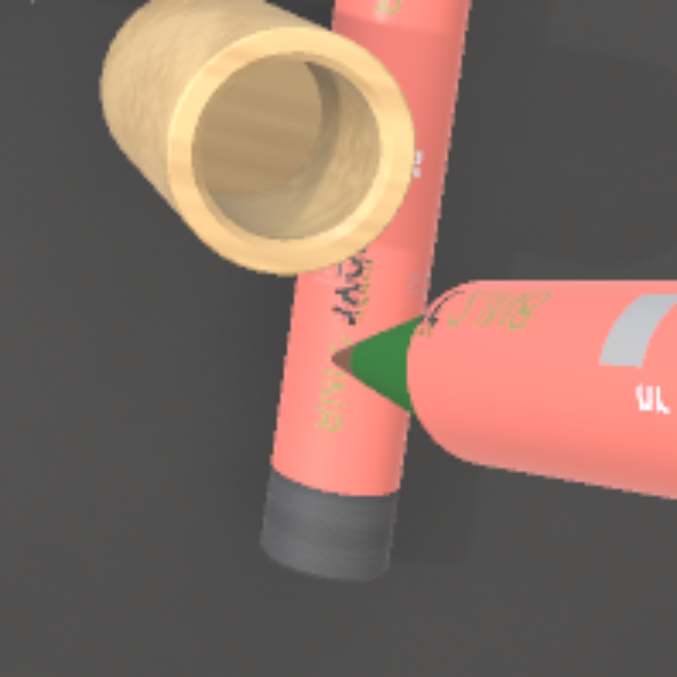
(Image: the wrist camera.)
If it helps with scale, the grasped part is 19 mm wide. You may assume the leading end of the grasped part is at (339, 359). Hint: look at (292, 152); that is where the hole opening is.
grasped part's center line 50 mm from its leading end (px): (578, 380)
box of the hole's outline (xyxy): [201, 62, 383, 241]
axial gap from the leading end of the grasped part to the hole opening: 8.7 mm
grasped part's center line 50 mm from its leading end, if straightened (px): (482, 511)
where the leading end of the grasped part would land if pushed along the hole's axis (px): (320, 338)

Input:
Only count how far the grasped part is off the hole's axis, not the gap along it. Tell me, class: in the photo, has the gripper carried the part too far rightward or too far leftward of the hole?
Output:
It has carried it too far rightward.

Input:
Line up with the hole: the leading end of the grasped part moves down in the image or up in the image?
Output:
up

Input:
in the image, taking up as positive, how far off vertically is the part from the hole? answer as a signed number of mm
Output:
-23.8 mm

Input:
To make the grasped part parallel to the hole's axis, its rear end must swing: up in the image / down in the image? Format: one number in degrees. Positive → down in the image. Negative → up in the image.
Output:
14

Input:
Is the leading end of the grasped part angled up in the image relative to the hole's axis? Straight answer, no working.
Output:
no

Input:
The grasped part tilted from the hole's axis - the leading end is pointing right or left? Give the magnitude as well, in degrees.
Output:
left, 11°
